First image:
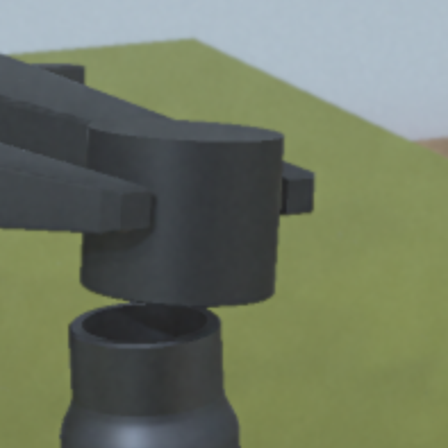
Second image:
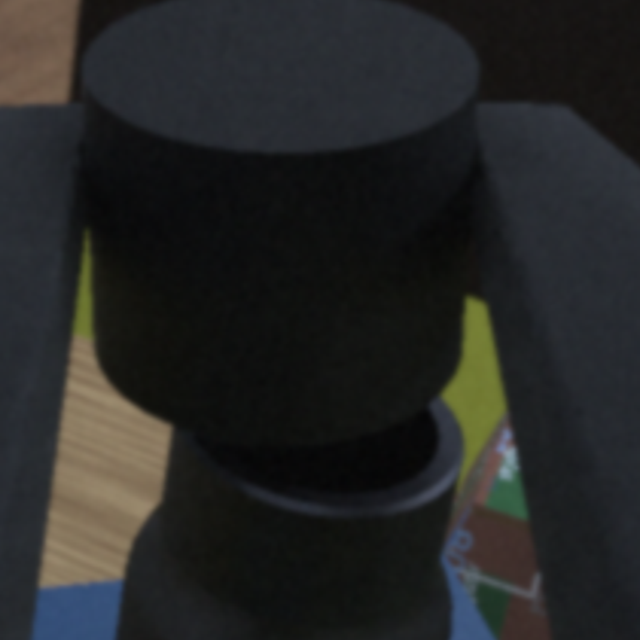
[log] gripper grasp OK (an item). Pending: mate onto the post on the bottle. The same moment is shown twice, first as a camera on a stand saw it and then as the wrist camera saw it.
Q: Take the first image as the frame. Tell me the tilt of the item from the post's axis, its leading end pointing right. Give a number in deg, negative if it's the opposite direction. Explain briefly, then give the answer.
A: Leading end at [177, 288]
20 mm back along its center line: [185, 130]
If it were straight, that would be at [170, 132]
The difference has a component of 15.9 px right
At about 8.1 px/mm, that's 15.9 / 8.1 = 2.0 mm
Its rear end leans asin(2.0 / 20) = 6° that way, so its leading end points left
Final answer: -6
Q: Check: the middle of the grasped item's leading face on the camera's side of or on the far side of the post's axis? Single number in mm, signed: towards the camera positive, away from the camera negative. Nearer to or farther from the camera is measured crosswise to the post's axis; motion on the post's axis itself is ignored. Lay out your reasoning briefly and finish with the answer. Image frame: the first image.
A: The first image: leading end at [177, 288], post at [144, 321]
The second image: leading end at [278, 337], post at [321, 416]
Let g be the gap along the axis, d the offset away from the first image's camera, and s the offset to the right in the first image
s ≈ 4.3 mm
In the first image it looks 4.0 mm out along the axis: 0.96 g + 0.29 d = 4.0
In the second image it looks 4.5 mm out along the axis: 0.82 g - 0.46 d + 0.33 s = 4.5
Solving: g = 4.0 mm, d = 0.5 mm
Final answer: -0.5
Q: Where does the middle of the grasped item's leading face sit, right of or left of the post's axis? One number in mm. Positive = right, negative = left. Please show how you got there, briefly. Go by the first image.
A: Leading end at [177, 288], post at [144, 321]
Gap along the axis ≈ 4.0 mm
Pushed straight on, it lands at [178, 319]
Its miss has a component of 34.0 px right
Scale that way ≈ 7.96 px/mm
Offset = 34.0 / 7.96 = 4.3 mm
Final answer: 4.3
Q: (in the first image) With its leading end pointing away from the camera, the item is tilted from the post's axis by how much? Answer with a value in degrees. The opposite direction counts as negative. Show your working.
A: Leading end at [177, 288]
20 mm back along its center line: [185, 130]
If it were straight, that would be at [170, 132]
The difference has a component of 3.1 px away from the camera
At about 1.61 px/mm, that's 3.1 / 1.61 = 1.9 mm
Its rear end leans asin(1.9 / 20) = 5° that way, so its leading end points towards the camera
Final answer: -5
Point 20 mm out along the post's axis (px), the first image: [137, 167]
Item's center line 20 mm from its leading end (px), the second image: [280, 63]
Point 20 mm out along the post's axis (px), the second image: [371, 149]
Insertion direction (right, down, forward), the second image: [-0.14, 0.91, 0.40]
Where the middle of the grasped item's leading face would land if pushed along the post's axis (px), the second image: [269, 388]
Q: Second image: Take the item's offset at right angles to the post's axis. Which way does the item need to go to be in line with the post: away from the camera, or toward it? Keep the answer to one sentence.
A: It needs to go toward the camera.
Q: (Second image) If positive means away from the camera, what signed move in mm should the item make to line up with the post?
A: -2.1 mm
